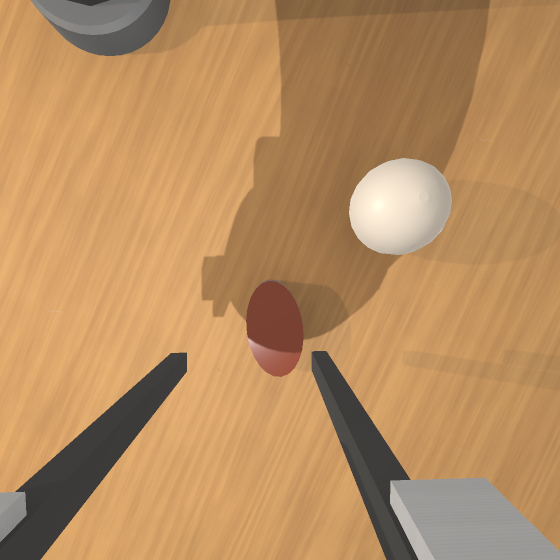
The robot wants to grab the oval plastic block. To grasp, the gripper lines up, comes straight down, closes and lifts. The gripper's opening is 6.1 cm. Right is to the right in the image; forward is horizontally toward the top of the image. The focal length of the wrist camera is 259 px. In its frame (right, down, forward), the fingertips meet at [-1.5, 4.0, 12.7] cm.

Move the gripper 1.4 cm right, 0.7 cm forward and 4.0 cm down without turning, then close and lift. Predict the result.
The fingers miss it, and close on air.

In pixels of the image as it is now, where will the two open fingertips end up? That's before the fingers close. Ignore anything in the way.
[229, 327] and [323, 326]

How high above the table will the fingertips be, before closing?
3.2 cm
